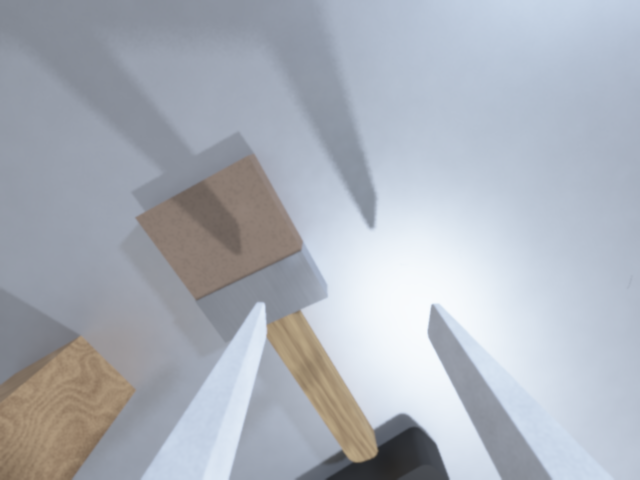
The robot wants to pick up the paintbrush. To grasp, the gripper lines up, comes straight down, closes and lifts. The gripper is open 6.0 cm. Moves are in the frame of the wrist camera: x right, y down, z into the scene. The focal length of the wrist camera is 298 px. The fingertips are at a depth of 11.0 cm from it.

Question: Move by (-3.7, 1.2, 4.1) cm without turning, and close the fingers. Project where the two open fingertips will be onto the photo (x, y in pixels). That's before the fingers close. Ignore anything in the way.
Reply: (207, 319) and (326, 320)

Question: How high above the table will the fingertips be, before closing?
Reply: 0.5 cm

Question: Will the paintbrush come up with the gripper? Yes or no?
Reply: Yes

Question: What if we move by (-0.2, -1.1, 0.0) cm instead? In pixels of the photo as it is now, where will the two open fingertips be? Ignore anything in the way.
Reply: (259, 288) and (422, 289)

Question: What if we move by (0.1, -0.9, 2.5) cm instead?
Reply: (277, 283) and (410, 283)
